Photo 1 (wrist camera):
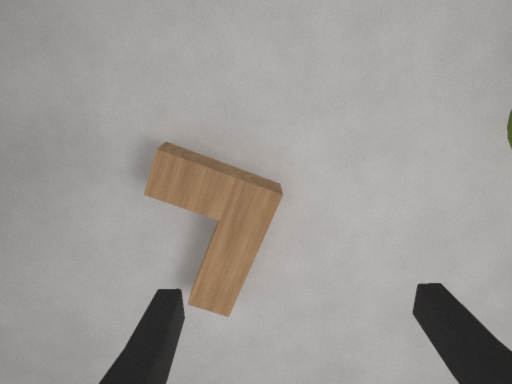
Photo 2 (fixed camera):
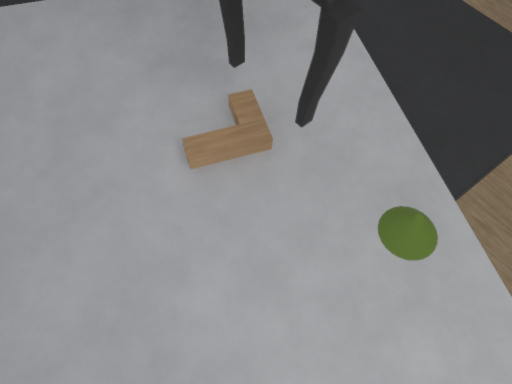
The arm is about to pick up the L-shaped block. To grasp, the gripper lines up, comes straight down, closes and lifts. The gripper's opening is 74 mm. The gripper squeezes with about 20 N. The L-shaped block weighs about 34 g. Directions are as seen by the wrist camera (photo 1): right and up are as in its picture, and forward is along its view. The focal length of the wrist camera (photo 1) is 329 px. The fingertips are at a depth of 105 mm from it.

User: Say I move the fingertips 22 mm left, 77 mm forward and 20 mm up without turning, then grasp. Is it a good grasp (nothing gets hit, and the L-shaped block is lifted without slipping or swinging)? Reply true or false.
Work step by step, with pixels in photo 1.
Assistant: Open fingertips: (173, 221) and (307, 218)
Their height above the table: 9 mm
Way in: clear.
The fingers overlap it by 8 mm from their tips.
Width at the pads: 33 mm
Once gripped, the pads press on it about 20° from head-on.
Weight: about 34 g
Center of mass: (220, 225), 11 mm horizontally from the middle of where it's gripped
The pads can hold that.
Answer: true
